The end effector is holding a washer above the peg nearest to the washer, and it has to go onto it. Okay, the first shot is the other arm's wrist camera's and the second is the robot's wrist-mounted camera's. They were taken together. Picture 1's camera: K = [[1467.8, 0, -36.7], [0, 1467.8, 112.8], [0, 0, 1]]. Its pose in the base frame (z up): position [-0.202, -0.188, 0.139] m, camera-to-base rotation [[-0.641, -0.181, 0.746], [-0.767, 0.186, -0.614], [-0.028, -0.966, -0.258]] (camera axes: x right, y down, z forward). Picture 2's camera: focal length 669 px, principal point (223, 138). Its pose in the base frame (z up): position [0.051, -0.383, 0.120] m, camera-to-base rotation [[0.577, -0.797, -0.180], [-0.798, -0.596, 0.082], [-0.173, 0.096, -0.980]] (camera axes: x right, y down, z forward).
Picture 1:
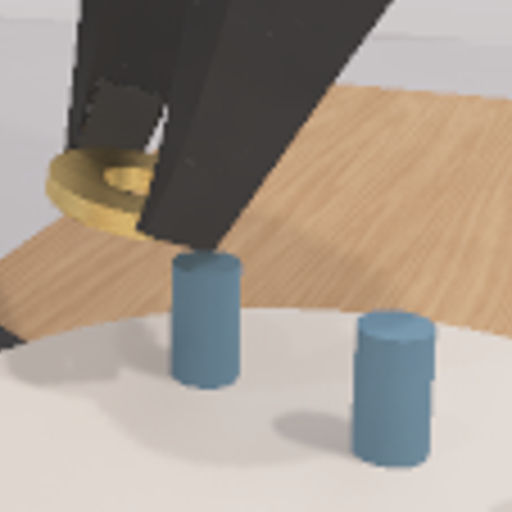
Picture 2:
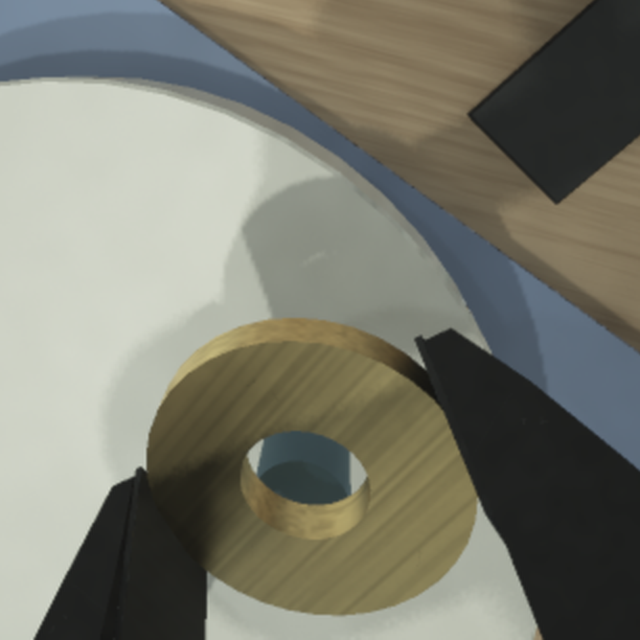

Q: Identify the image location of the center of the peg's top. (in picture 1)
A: (206, 261)

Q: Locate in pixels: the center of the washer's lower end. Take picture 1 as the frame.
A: (135, 204)

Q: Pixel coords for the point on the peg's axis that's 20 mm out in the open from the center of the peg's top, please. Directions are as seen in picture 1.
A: (207, 173)

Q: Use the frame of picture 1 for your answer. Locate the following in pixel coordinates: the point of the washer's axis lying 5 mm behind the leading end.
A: (139, 183)

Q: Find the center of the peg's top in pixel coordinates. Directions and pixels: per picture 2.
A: (300, 508)

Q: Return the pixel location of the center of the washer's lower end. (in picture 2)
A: (307, 454)

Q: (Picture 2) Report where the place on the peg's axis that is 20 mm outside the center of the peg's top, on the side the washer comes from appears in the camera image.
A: (290, 615)

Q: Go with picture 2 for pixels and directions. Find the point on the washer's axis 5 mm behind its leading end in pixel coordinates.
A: (304, 484)

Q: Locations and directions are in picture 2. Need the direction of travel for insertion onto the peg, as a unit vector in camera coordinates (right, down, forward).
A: [0.17, -0.10, 0.98]

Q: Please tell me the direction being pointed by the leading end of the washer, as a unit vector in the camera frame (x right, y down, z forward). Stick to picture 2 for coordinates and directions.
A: [0.19, -0.27, 0.94]

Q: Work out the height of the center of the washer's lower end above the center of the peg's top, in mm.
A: 12

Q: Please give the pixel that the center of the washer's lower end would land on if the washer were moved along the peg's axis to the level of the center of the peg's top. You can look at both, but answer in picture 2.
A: (311, 409)

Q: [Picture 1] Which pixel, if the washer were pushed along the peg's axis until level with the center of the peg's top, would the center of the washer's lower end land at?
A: (135, 255)

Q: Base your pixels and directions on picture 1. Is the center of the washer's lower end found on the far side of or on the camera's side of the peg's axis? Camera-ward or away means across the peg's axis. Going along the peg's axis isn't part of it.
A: far side

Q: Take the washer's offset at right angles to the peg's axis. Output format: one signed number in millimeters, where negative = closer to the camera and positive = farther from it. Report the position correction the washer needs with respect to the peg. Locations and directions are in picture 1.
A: -3

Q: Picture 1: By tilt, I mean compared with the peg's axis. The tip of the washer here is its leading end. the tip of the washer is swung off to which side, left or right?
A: left

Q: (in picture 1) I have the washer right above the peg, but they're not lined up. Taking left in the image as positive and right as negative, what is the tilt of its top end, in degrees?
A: -10°

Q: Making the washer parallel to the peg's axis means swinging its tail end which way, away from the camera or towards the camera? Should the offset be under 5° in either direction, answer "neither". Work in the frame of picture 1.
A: neither

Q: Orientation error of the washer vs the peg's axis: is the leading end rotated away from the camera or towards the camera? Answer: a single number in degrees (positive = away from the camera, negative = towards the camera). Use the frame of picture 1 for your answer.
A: 2

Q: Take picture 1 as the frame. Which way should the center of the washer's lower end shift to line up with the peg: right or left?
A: right

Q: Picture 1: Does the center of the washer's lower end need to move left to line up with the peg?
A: no
